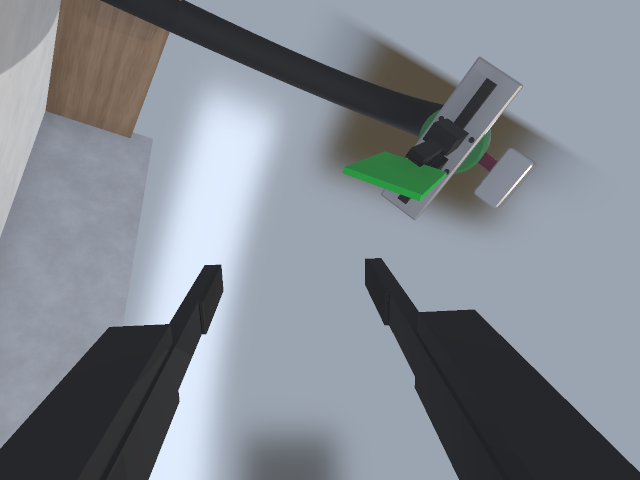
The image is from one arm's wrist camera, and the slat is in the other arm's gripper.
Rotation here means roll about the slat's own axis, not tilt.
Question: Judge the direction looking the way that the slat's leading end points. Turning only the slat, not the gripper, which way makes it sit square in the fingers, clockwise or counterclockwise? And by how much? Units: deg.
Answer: 18° counterclockwise

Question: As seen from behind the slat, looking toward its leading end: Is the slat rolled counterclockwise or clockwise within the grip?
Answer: clockwise

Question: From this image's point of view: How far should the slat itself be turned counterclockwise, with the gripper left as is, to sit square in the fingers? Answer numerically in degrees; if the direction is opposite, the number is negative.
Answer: -18

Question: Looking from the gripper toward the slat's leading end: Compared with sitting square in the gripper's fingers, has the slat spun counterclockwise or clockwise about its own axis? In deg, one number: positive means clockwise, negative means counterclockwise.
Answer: 18
